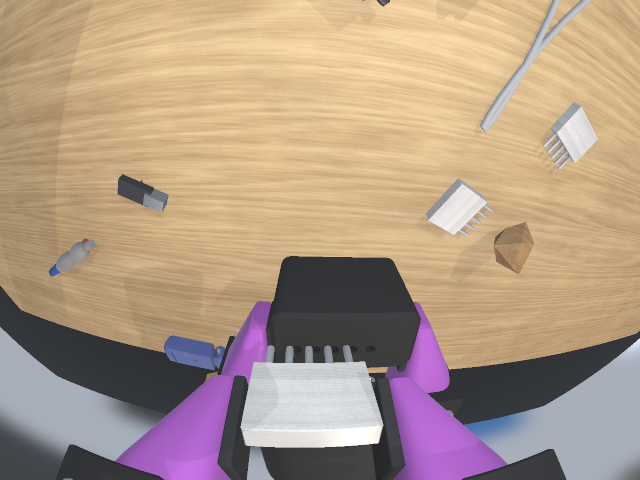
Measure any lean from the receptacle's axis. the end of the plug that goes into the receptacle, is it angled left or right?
left
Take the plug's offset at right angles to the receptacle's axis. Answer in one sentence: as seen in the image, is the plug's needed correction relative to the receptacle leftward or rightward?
Its needed correction is rightward.
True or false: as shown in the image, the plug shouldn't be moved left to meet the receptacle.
True
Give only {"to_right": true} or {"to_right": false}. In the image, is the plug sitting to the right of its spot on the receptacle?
{"to_right": false}
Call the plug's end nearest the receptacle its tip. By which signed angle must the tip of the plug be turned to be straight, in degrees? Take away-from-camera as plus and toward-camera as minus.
-8°
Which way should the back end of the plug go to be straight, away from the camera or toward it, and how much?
Away from the camera, 8 degrees.
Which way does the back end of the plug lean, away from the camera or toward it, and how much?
Toward the camera, 8 degrees.
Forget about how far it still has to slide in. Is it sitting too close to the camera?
Yes
